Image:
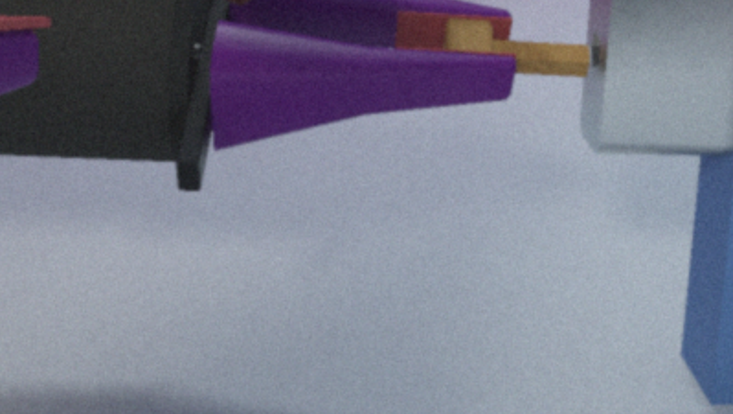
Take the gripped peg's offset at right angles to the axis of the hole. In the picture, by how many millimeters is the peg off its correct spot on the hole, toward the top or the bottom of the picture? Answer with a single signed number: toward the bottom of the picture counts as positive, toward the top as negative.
+3 mm

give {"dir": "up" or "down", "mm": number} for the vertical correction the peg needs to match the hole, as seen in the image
{"dir": "up", "mm": 3}
